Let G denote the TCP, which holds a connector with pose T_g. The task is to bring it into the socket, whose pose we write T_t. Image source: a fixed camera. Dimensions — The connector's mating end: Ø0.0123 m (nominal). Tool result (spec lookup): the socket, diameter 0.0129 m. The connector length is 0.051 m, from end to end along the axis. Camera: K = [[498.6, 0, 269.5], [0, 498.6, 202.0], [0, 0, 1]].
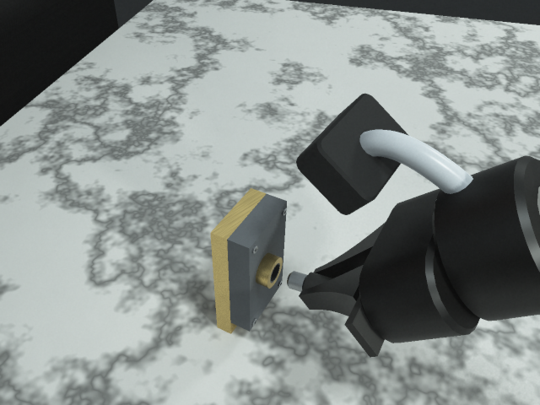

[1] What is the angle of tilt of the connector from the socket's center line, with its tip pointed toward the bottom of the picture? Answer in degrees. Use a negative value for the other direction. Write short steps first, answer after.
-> Tip at (289, 278)
10 mm back along its center line: (302, 282)
If it were straight, that would be at (302, 284)
The difference has a component of 1.3 px toward the top of the picture
At about 1.48 px/mm, that's 1.3 / 1.48 = 0.9 mm
Its tail end leans asin(0.9 / 10) = 5° that way, so its tip points toward the bottom of the picture
So: 5
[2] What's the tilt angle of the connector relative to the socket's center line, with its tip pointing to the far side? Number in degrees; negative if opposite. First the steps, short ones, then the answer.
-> If it were straight, the connector would be seen about 75° from end-on
It's seen about 69° from end-on
Its tail end leans 75 - 69 = 6° to the near side, so its tip points to the far side
So: 6
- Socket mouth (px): (275, 272)
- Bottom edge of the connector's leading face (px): (287, 284)
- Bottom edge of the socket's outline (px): (271, 281)
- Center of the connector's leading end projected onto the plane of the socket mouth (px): (275, 272)
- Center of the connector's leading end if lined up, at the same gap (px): (289, 278)
